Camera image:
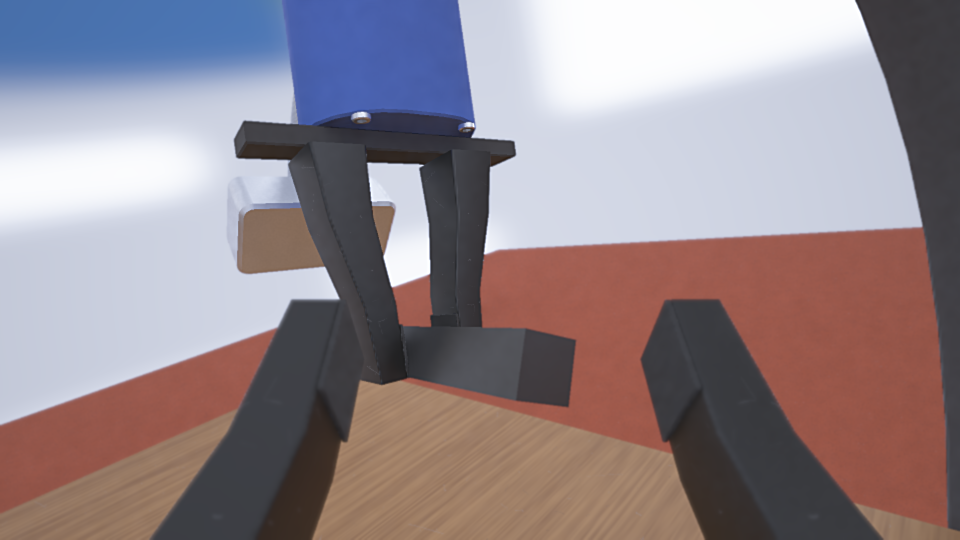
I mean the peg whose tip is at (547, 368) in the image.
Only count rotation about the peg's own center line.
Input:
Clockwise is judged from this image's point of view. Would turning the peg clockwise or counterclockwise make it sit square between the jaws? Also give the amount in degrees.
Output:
19.8° counterclockwise
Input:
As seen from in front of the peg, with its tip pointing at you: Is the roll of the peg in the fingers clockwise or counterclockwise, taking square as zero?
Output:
Clockwise
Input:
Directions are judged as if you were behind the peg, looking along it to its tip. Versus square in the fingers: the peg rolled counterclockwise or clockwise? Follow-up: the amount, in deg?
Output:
19.8° counterclockwise
